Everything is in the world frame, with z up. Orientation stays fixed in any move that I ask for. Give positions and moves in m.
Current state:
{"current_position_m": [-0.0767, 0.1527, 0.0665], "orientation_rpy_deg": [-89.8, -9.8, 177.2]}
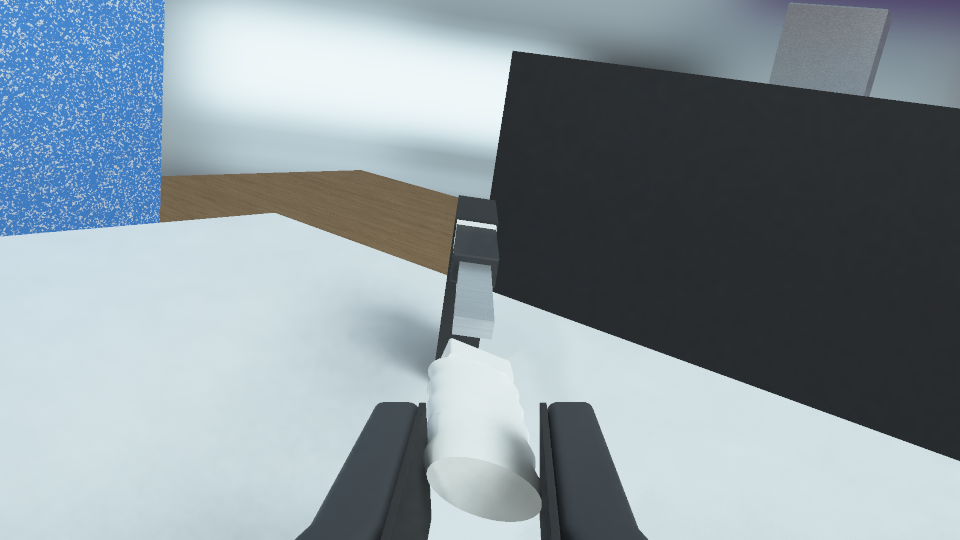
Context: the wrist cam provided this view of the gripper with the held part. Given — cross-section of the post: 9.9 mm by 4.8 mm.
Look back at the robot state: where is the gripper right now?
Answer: [-0.0767, 0.1527, 0.0665]

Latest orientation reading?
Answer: [-89.8, -9.8, 177.2]
